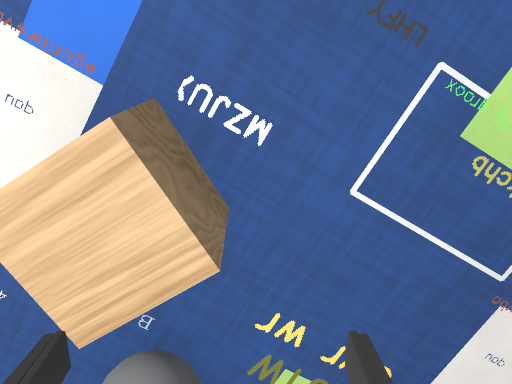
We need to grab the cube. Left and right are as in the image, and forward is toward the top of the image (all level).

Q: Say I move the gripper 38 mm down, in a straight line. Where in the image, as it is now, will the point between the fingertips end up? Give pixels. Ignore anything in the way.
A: (219, 270)

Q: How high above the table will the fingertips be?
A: 28 mm

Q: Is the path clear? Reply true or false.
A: false

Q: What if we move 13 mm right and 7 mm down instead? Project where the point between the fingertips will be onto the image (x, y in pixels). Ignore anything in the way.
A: (261, 328)

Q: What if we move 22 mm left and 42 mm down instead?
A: (154, 265)

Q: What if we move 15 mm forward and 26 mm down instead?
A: (215, 243)

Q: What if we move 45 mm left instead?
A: (19, 349)
